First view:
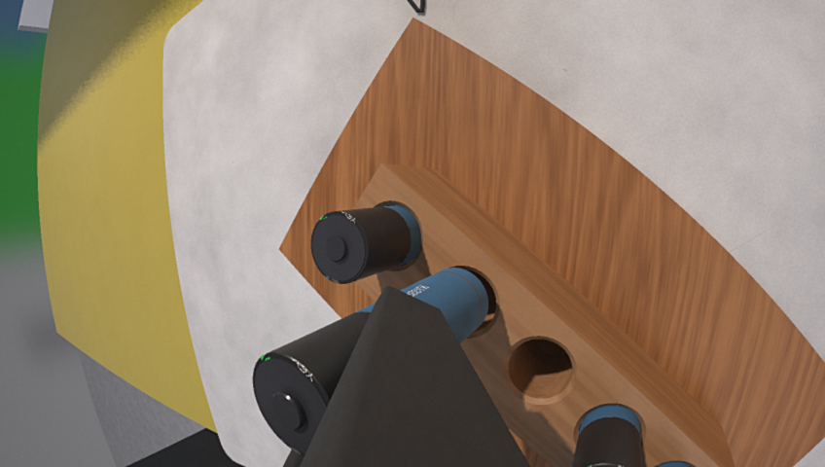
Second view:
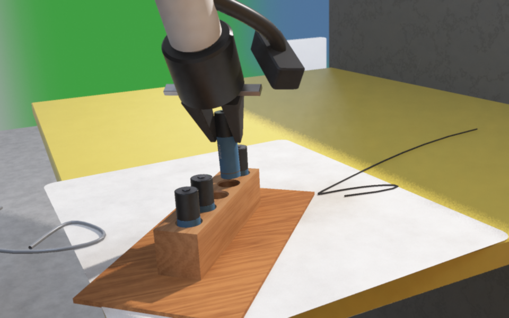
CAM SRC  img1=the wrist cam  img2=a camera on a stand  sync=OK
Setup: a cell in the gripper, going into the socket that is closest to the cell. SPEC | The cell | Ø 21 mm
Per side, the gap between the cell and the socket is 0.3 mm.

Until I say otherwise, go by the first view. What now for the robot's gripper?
Shift the cell 0.6 mm to the left and 2.8 mm toward the bottom of the picture. Then slide it straight in.
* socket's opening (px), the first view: [463, 302]
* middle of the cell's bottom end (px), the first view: [456, 300]
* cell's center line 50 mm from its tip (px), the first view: [358, 366]
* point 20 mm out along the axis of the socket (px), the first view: [438, 320]
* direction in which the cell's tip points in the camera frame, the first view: [0.49, -0.13, 0.86]
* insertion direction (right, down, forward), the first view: [0.46, -0.10, 0.88]
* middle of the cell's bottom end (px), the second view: [230, 176]
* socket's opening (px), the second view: [228, 183]
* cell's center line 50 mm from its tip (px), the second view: [226, 130]
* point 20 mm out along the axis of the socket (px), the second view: [227, 165]
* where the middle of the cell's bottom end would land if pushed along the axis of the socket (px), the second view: [231, 183]
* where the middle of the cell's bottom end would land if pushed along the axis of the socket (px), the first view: [465, 294]
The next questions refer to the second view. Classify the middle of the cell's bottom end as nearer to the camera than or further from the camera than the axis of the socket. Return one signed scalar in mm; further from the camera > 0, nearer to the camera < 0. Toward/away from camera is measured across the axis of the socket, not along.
+0.2
